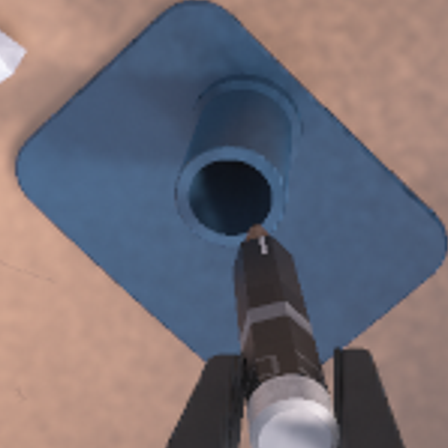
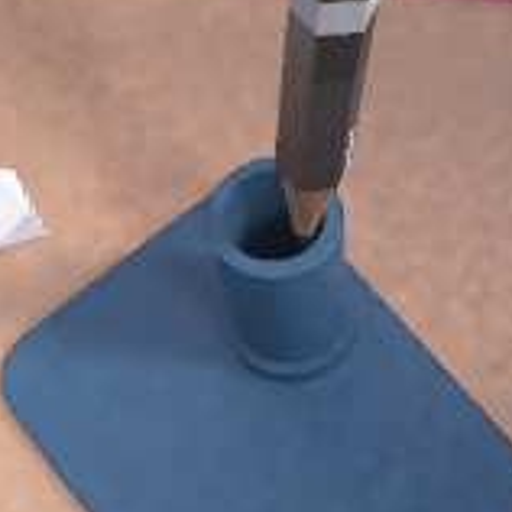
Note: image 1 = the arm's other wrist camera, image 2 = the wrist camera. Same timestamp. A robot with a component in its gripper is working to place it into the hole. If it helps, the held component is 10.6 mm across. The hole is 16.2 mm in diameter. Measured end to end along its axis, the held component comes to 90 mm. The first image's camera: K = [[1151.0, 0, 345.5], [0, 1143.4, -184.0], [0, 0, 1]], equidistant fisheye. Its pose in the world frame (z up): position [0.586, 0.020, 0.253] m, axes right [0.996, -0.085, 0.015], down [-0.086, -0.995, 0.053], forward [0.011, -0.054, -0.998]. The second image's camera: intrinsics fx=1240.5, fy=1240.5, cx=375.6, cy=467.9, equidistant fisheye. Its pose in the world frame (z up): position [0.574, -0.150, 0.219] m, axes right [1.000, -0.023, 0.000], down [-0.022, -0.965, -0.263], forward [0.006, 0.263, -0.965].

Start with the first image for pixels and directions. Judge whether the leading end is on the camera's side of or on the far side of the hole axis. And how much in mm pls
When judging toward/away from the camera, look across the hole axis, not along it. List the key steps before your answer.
The first image: leading end at (255, 224), hole at (230, 197)
The second image: leading end at (301, 247), hole at (274, 214)
Let g be the gap along the axis, d the offset away from the first image's camera, and s the offset to the right in the first image
s ≈ 5.7 mm
In the first image it looks 4.1 mm out along the axis: 0.39 g + 0.92 d - 0.03 s = 4.1
In the second image it looks -5.6 mm out along the axis: 0.46 g - 0.81 d - 0.37 s = -5.6
Solving: g = 0.3 mm, d = 4.5 mm
Final answer: 4.5 mm to the far side

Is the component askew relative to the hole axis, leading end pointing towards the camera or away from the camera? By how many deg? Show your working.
If it were straight, the component would be seen about 24° from end-on
It's seen about 17° from end-on
Its tail end leans 24 - 17 = 7° towards the camera, so its leading end points away from the camera
Final answer: 7 deg away

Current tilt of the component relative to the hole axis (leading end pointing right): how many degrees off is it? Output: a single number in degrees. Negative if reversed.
-5
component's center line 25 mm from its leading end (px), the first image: (263, 266)
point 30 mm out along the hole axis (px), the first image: (215, 264)
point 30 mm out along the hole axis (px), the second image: (257, 113)
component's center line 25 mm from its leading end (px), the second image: (313, 152)
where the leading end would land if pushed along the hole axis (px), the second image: (301, 247)
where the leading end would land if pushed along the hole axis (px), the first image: (255, 224)

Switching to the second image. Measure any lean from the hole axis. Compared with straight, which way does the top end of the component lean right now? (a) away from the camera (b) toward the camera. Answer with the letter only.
a

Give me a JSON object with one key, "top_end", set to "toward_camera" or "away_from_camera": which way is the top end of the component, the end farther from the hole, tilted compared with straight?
{"top_end": "away_from_camera"}
